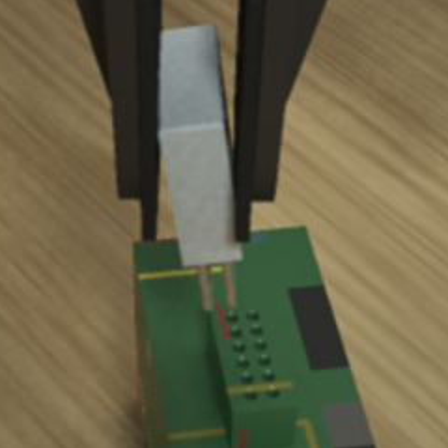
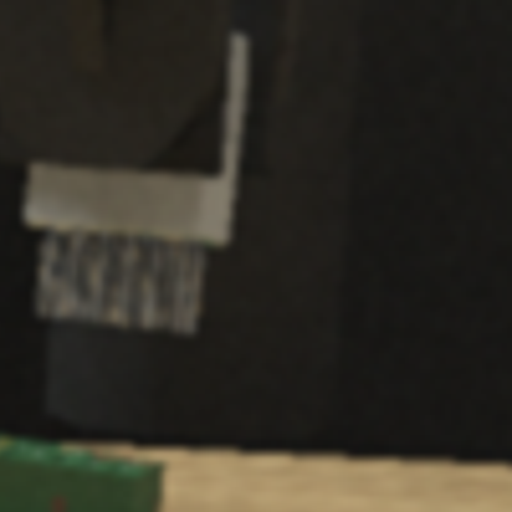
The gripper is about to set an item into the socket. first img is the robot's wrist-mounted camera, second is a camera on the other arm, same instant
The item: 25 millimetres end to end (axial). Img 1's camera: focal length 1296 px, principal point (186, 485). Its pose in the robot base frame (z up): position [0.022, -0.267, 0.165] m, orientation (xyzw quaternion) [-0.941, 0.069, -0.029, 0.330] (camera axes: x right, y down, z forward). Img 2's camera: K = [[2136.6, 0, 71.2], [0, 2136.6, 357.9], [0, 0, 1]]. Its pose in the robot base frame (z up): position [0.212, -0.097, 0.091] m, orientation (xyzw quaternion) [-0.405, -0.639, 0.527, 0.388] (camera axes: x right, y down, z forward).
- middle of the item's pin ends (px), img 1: (218, 265)
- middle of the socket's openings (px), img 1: (251, 354)
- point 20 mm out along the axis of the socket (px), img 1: (260, 220)
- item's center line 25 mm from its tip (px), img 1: (188, 75)
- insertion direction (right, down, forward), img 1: [-0.01, 0.63, 0.78]
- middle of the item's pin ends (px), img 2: (114, 323)
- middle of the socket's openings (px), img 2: (52, 454)
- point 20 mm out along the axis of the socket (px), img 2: (69, 219)
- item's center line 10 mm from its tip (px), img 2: (128, 206)
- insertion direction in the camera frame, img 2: [-0.07, 0.99, 0.14]
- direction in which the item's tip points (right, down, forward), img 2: [-0.12, 0.99, 0.01]
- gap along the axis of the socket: 11 mm
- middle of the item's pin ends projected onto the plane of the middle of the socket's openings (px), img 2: (104, 452)
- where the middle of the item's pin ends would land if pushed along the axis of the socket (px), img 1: (215, 337)
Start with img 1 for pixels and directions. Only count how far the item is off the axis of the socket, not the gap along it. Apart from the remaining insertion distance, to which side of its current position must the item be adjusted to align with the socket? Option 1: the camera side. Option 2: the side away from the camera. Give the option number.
1
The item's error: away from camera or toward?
Away from the camera.
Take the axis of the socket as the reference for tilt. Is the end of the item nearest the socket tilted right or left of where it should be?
right
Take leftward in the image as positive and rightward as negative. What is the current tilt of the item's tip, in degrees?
-8°
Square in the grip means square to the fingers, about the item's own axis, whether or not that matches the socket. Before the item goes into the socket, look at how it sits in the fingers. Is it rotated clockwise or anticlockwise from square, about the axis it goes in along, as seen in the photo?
It's rotated anticlockwise from square.
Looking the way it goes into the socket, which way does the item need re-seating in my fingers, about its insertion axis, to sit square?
Clockwise
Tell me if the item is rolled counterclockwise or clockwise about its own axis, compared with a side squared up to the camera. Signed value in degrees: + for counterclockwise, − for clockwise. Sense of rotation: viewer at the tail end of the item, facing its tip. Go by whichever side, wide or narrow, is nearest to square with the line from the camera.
-4
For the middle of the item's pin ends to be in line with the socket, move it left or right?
right
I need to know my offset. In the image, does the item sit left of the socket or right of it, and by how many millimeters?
Left of it, 4 mm
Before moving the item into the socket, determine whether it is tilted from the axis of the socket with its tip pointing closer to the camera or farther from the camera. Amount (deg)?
farther, 2 deg
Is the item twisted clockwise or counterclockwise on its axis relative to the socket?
clockwise
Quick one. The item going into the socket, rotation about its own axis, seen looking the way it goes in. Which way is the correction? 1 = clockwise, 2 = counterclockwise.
2
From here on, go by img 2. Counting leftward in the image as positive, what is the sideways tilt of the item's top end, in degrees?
-3°
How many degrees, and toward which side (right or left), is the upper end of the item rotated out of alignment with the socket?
3° to the right
